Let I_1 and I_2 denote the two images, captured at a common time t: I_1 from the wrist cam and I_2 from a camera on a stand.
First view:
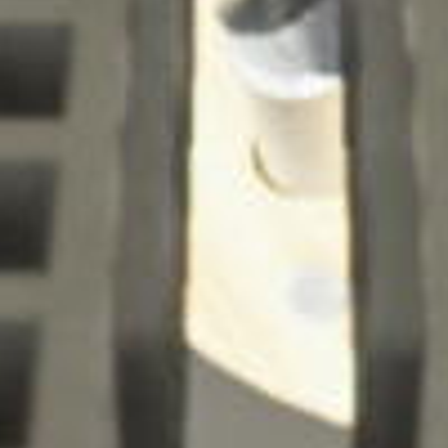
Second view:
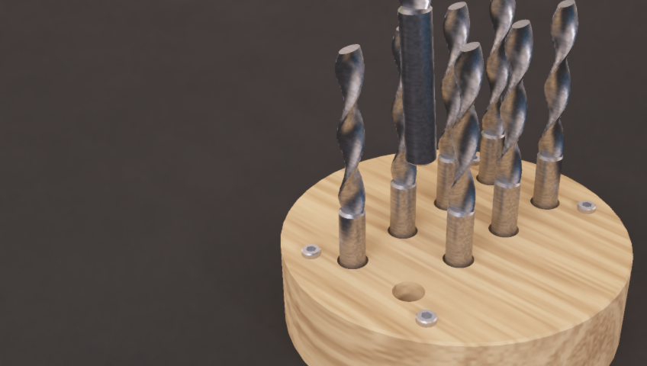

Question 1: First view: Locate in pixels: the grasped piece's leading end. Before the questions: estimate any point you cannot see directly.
[316, 148]
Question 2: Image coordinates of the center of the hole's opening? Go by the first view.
[299, 149]
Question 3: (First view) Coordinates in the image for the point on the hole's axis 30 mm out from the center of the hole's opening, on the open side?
[304, 87]
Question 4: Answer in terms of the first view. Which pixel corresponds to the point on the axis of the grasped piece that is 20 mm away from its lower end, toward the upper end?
[304, 88]
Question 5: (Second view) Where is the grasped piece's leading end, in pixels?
[421, 160]
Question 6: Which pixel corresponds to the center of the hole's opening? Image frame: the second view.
[408, 291]
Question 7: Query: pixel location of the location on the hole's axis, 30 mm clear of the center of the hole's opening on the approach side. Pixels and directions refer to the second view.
[410, 190]
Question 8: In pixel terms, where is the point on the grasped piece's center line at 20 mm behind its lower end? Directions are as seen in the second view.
[417, 78]
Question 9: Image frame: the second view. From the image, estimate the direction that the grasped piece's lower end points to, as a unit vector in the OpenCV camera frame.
[0.09, 0.87, 0.49]
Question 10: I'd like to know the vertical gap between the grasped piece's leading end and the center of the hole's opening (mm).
41
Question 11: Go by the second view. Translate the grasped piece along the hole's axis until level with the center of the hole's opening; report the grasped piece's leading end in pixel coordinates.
[416, 305]
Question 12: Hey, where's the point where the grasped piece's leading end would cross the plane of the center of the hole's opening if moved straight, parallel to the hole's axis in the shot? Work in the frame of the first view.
[306, 220]
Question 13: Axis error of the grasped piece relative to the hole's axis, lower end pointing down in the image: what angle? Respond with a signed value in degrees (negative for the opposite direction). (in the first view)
+1
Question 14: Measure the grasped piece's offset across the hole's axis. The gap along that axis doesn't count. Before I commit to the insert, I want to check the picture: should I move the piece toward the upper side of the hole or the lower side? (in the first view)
Move it toward the upper side in the picture.
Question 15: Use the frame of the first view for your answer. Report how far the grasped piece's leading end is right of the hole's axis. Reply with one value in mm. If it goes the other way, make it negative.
+1
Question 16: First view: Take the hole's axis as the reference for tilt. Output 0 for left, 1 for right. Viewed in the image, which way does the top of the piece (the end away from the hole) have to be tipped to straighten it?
1
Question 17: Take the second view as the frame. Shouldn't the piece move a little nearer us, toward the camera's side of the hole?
No
